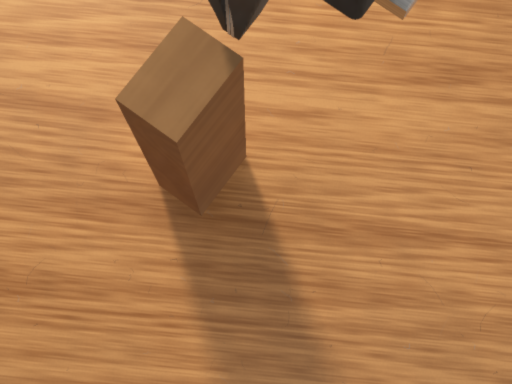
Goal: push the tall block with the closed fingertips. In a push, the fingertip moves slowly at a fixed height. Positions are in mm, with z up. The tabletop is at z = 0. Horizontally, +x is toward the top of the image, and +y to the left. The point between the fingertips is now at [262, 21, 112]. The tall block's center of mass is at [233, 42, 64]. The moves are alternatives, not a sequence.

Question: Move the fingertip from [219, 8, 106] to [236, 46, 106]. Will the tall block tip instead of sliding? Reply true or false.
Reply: true

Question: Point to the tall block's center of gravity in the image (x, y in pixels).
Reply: [193, 133]

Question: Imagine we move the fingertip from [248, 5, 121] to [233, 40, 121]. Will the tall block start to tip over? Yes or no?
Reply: Yes
